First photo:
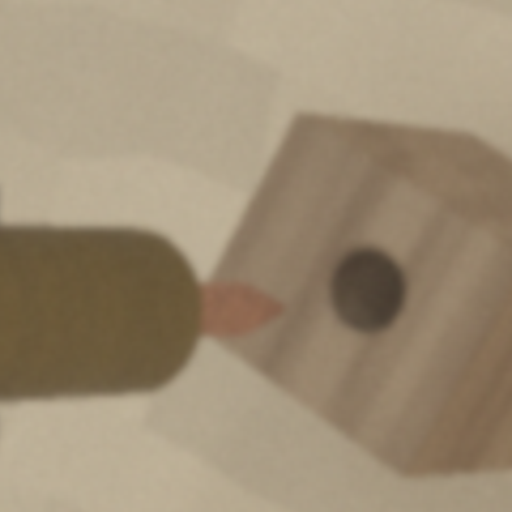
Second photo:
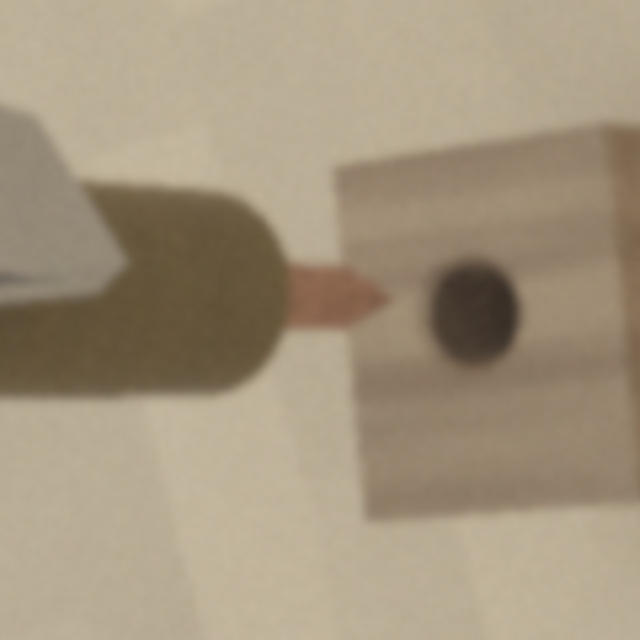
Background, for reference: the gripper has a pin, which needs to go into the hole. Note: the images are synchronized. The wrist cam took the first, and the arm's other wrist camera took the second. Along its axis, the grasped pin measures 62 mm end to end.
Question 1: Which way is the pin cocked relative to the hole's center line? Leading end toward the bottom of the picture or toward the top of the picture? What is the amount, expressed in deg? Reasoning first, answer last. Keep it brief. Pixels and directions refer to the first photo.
Leading end at (283, 308)
30 mm back along its center line: (52, 312)
If it were straight, that would be at (51, 304)
The difference has a component of 8.4 px toward the bottom of the picture
At about 14.75 px/mm, that's 8.4 / 14.75 = 0.6 mm
Its tail end leans asin(0.6 / 30) = 1° that way, so its leading end points toward the top of the picture
So: Up, 1°
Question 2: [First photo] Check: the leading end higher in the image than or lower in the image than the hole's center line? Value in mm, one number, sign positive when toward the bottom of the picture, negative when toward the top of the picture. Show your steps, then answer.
Leading end at (283, 308), hole at (362, 290)
Gap along the axis ≈ 12.0 mm
Pushed straight in, it lands at (362, 309)
Its miss has a component of 19.7 px toward the bottom of the picture
Scale that way ≈ 12.59 px/mm
Offset = 19.7 / 12.59 = 1.6 mm
So: +1.6
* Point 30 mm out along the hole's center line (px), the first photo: (151, 284)
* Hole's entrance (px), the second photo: (469, 315)
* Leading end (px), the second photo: (387, 299)
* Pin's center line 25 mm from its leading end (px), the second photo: (156, 291)
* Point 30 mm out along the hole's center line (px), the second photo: (203, 314)
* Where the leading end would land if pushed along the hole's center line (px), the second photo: (487, 300)
